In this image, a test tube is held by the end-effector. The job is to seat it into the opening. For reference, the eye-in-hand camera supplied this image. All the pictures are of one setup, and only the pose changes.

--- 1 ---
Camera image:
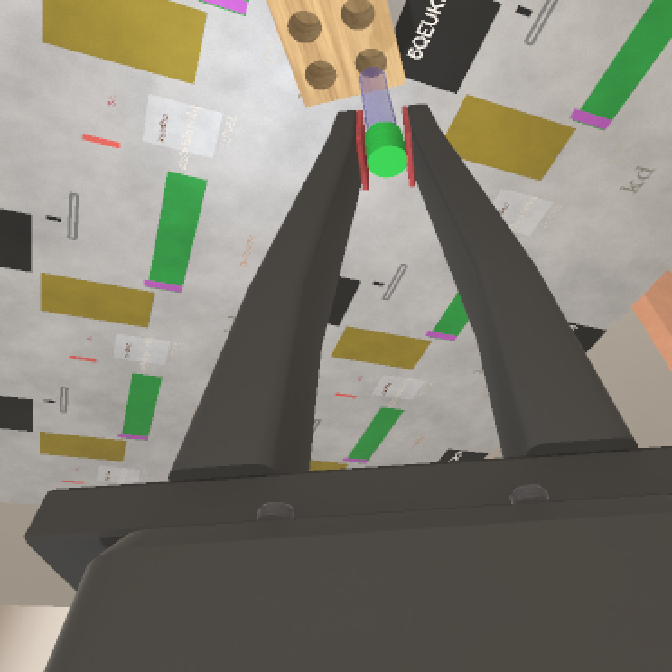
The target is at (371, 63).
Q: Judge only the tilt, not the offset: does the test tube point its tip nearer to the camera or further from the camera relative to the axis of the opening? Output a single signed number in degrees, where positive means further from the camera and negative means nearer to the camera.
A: -4

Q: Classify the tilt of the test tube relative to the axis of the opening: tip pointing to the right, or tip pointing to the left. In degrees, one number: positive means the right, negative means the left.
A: -2
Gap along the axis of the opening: 20.1 mm

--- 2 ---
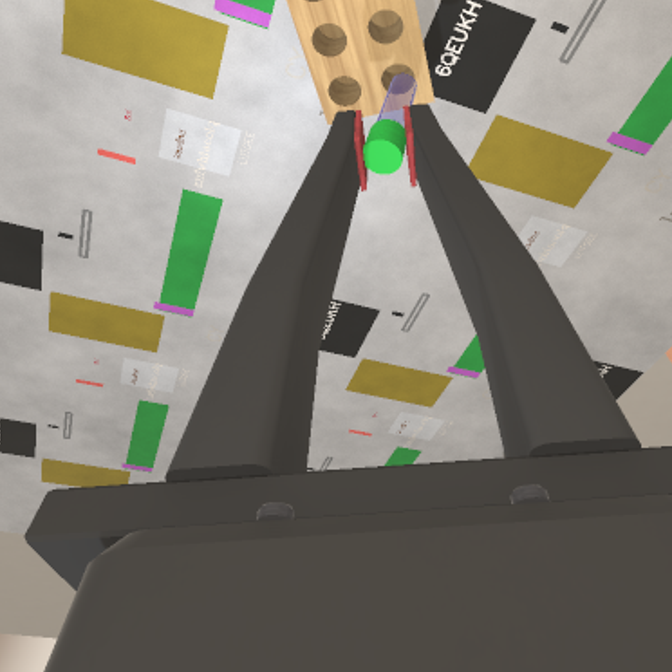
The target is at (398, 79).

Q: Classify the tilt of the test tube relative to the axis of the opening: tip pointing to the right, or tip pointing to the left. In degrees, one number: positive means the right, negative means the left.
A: 11
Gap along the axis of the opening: 5.5 mm

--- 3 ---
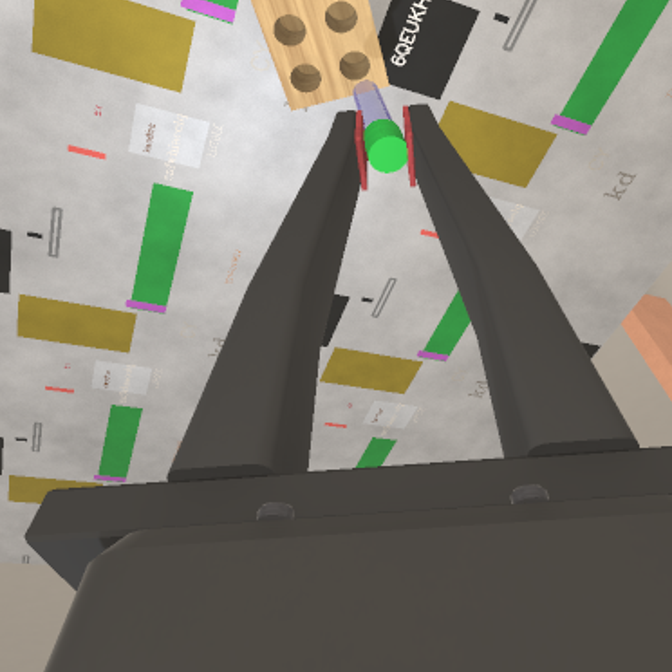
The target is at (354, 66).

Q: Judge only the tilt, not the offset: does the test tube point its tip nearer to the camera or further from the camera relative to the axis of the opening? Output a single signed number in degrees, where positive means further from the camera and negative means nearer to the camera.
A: 1

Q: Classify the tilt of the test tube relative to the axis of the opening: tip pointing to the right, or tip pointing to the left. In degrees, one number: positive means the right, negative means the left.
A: -5

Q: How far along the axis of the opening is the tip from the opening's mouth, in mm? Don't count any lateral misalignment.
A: Can't tell exactly at this size: probably 17 to 41 mm. A closer look would help.

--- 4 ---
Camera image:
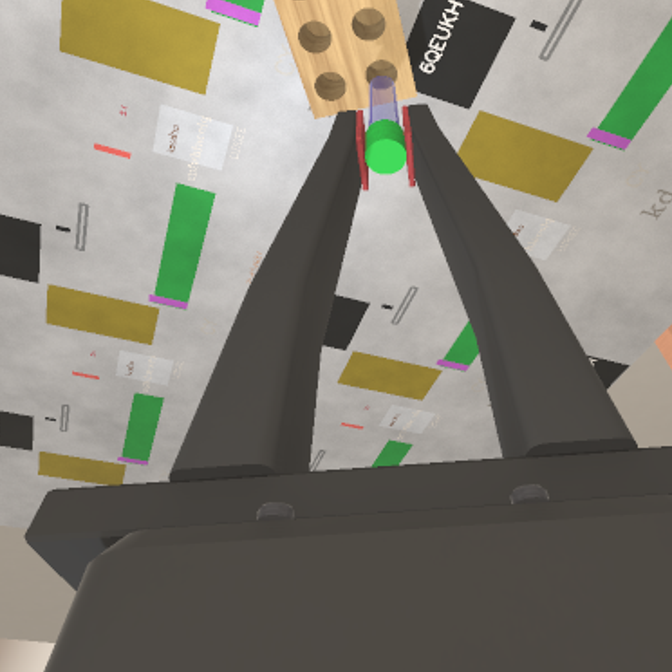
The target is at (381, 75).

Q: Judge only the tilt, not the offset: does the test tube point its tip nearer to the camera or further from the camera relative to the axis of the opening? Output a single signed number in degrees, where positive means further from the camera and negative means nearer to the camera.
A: 0

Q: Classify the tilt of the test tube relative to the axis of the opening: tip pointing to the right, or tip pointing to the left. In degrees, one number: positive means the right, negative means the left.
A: 0
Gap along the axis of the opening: 14.1 mm

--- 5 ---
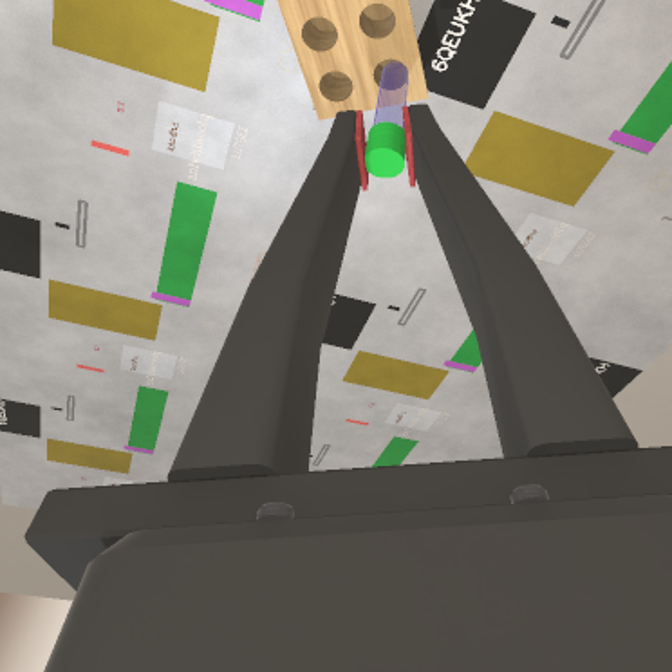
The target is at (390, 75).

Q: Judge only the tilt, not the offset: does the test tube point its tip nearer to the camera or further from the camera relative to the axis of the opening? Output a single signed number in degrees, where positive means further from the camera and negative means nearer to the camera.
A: -8

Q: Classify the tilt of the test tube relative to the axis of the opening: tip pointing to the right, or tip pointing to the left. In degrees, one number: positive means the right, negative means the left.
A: 6
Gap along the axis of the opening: 1.1 mm

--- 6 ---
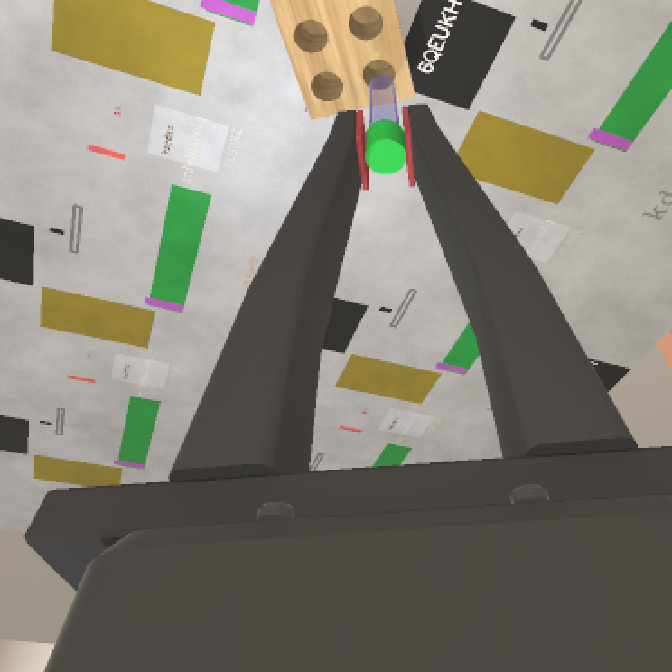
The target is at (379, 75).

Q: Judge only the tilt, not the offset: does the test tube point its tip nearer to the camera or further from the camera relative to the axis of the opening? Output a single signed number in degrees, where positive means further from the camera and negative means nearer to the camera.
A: 0

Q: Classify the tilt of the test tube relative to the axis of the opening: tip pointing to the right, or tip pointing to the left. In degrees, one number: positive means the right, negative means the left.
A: 0
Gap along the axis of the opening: 10.3 mm

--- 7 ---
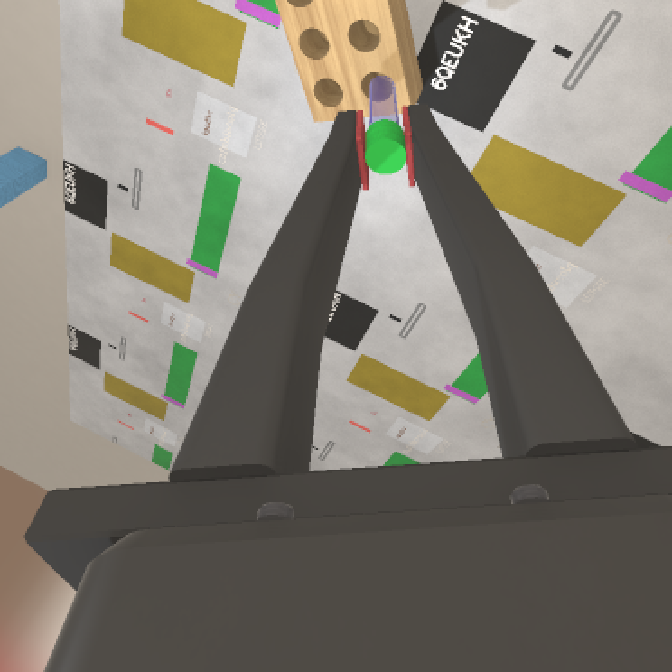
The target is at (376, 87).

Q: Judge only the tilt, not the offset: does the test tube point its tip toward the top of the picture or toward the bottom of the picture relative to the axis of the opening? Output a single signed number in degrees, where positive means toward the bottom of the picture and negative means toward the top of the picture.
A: 0

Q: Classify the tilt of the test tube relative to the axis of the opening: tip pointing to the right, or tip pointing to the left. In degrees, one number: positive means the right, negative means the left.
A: -15
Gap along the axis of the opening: 9.2 mm

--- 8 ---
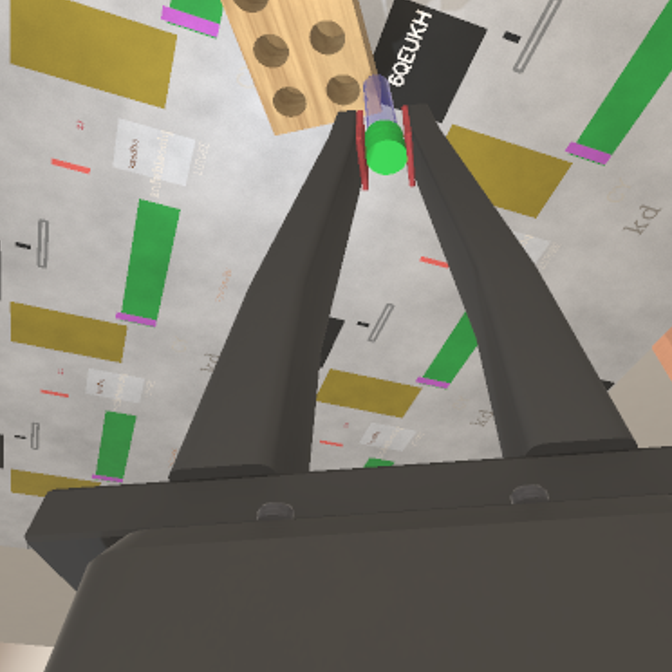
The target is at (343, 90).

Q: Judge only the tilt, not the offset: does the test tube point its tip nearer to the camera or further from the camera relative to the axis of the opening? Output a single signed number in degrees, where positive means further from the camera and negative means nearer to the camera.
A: -1

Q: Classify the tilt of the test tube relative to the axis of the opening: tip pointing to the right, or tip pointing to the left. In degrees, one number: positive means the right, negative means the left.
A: -3
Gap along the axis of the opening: 0.9 mm
